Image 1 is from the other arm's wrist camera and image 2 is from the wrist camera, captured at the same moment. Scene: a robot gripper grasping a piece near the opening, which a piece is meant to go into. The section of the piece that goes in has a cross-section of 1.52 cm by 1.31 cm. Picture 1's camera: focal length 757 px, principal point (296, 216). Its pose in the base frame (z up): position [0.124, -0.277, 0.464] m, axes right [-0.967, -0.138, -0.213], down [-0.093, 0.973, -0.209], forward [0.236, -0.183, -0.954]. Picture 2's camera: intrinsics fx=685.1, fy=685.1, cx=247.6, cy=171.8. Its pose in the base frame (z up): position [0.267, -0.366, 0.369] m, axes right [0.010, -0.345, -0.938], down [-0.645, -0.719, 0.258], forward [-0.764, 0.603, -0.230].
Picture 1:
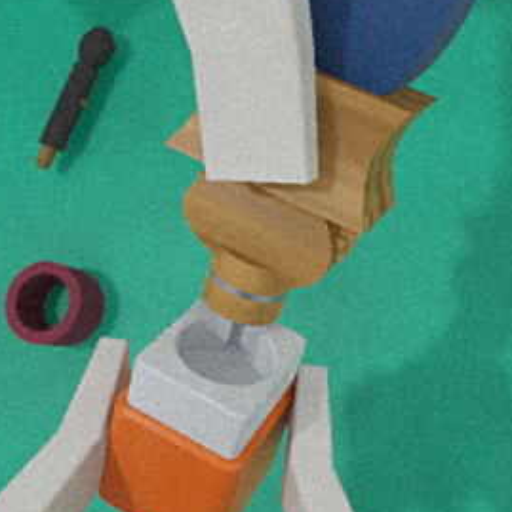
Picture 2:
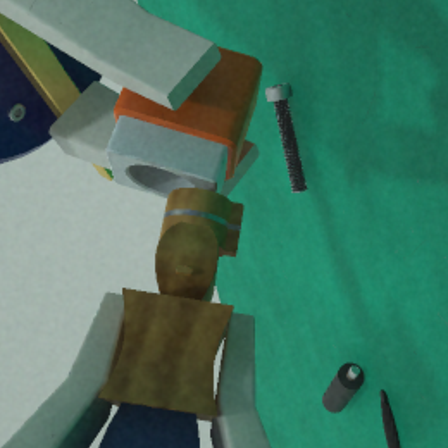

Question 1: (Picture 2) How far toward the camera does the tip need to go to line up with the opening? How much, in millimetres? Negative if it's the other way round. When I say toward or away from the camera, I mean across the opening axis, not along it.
-3.7
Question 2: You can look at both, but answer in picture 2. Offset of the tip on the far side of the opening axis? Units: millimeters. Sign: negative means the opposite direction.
-3.7
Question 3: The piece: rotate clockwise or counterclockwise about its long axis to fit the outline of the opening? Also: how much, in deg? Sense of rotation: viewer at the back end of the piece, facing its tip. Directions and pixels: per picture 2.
0°
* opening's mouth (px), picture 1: (226, 347)
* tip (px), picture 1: (240, 303)
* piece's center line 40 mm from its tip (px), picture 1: (323, 64)
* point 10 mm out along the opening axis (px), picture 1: (242, 294)
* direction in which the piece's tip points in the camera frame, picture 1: [-0.31, 0.88, 0.36]
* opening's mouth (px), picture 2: (162, 183)
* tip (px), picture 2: (201, 199)
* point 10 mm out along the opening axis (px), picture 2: (146, 228)
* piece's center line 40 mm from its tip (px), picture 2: (162, 410)
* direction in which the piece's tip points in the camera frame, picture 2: [0.14, -0.92, 0.37]
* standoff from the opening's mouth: 1.9 mm
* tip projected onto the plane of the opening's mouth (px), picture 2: (203, 191)
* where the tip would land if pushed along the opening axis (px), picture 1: (238, 312)
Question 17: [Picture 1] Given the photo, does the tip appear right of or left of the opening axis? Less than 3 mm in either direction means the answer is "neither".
neither
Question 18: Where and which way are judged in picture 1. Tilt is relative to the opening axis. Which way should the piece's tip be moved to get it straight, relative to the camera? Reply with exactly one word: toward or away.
away
